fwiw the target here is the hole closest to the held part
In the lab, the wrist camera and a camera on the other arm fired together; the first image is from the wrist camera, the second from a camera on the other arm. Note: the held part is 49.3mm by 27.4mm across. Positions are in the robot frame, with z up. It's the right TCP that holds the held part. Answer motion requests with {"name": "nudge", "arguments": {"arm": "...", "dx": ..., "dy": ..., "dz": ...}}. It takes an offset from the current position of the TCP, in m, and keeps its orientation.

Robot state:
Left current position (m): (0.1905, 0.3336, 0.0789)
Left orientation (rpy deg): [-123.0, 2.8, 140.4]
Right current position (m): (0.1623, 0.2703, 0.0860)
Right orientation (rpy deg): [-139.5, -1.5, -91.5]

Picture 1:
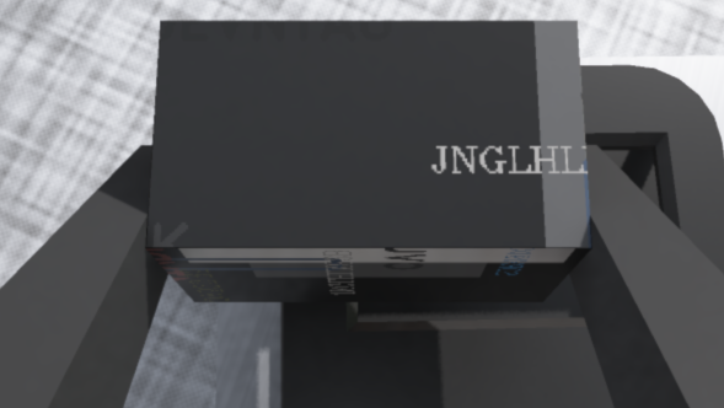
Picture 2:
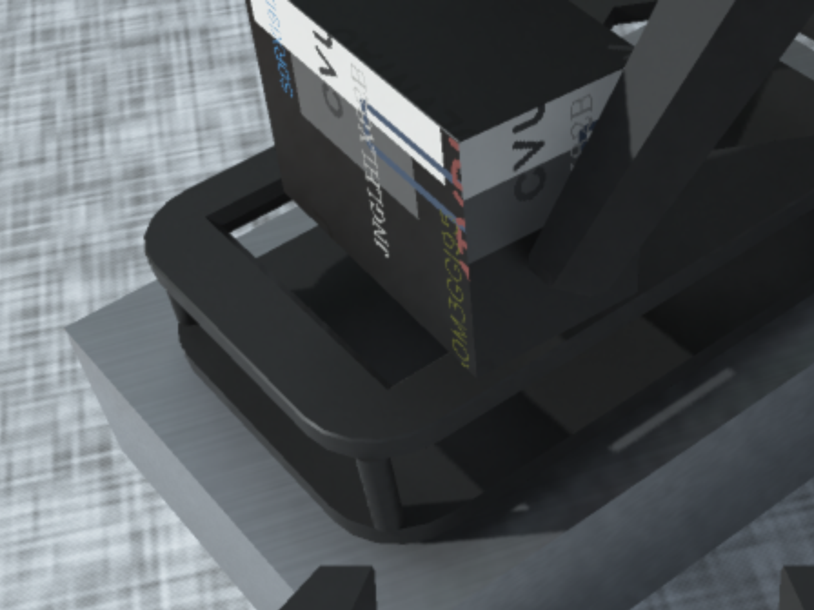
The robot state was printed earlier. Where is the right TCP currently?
(0.1623, 0.2703, 0.0860)
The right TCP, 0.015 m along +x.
{"name": "nudge", "arguments": {"arm": "right", "dx": 0.0150, "dy": 0.0000, "dz": 0.0000}}
